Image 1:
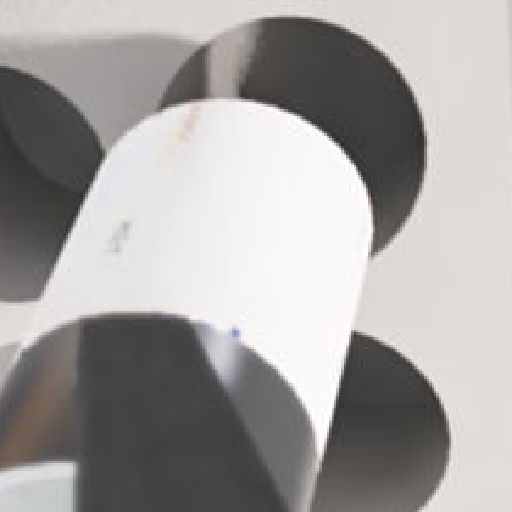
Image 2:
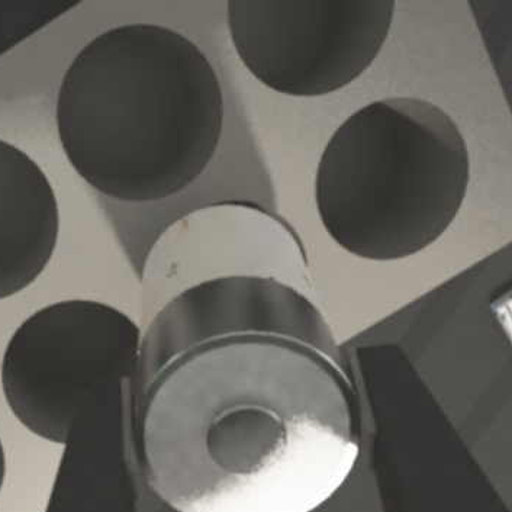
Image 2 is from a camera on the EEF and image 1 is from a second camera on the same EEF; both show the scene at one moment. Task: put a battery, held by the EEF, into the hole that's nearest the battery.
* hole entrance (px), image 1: (284, 156)
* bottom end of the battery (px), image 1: (227, 224)
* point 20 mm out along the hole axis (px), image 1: (240, 219)
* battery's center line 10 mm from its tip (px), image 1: (210, 274)
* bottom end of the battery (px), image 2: (223, 285)
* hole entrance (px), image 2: (232, 279)
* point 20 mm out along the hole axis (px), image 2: (255, 301)
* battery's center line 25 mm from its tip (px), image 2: (231, 335)
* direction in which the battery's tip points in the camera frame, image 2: [0.04, -0.50, 0.86]
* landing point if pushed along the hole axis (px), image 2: (210, 272)
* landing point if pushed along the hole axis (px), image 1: (255, 185)
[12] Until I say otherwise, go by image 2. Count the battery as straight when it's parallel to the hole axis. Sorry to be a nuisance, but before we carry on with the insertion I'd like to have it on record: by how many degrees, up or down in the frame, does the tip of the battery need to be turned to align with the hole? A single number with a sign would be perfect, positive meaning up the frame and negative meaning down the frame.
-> -8°
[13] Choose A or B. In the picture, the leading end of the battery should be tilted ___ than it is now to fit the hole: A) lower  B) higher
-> A
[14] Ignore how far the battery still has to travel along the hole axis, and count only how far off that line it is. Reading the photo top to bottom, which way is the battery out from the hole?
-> Toward the top
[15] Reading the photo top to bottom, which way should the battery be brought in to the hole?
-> Toward the bottom
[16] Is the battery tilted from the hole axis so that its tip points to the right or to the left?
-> right
